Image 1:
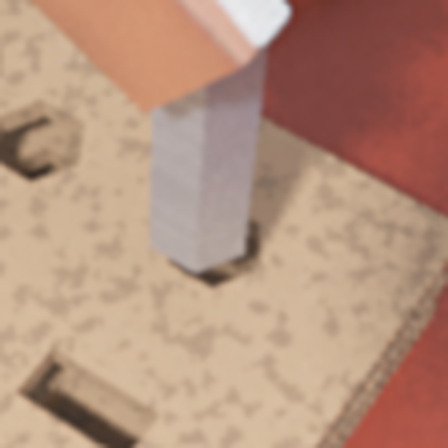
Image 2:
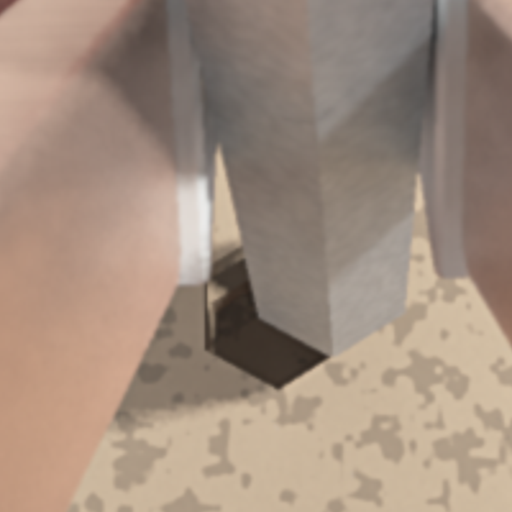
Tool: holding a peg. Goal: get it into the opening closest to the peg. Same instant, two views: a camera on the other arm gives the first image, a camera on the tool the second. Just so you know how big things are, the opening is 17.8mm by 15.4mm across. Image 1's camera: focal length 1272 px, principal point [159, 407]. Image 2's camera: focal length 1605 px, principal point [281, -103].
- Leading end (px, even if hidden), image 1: [198, 232]
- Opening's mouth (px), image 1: [215, 244]
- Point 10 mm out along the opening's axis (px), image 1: [218, 209]
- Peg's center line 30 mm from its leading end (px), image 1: [206, 104]
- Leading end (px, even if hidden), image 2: [330, 276]
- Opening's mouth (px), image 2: [276, 306]
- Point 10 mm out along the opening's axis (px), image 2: [274, 279]
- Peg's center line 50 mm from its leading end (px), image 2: [318, 97]
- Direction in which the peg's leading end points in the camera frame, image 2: [0.05, 0.47, 0.88]
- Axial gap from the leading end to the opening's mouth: 10.4 mm
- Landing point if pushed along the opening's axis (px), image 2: [329, 304]
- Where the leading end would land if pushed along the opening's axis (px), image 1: [196, 267]

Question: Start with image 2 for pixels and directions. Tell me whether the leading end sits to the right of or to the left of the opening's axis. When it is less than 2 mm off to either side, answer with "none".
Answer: Right

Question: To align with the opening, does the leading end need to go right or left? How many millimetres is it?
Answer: Left, 5.7 mm

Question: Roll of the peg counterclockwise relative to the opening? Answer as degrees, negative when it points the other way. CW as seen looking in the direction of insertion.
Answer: 0

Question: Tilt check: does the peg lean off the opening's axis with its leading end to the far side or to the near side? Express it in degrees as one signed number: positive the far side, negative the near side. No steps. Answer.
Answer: 1

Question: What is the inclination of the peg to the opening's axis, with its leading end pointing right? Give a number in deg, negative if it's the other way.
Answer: 2

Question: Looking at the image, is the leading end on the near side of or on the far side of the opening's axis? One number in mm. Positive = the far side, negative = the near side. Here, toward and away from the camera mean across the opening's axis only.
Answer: 0.1
